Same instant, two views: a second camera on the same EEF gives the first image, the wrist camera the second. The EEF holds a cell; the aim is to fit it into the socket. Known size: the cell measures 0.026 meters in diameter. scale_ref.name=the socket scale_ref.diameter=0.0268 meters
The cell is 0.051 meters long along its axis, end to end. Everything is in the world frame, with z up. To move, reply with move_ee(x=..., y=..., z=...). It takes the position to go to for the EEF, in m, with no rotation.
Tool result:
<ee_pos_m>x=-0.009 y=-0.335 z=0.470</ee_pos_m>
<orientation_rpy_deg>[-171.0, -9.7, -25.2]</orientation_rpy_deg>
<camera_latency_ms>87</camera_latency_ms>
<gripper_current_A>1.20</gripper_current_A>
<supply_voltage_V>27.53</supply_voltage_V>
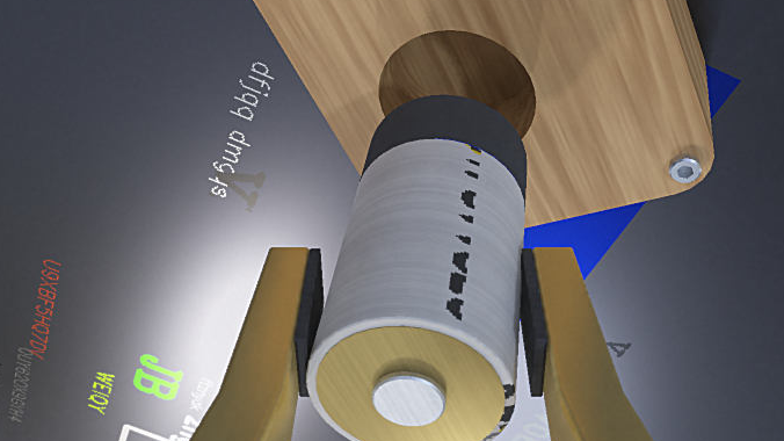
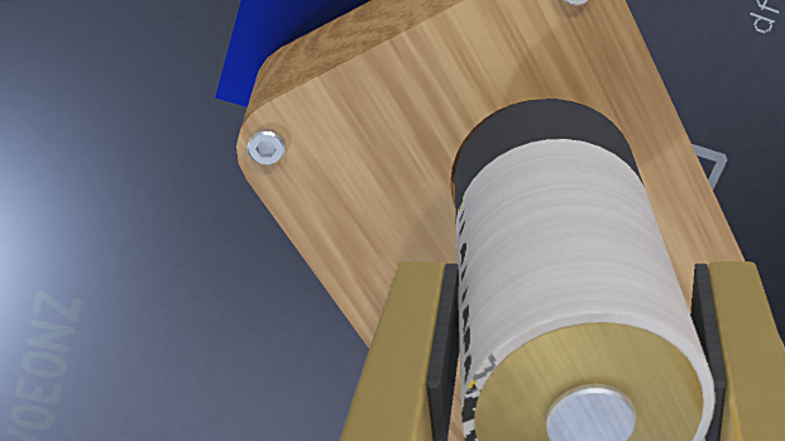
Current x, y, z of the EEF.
x=-0.009 y=-0.335 z=0.470

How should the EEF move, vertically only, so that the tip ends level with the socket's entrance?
move_ee(x=-0.009, y=-0.335, z=0.459)

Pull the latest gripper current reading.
1.20 A
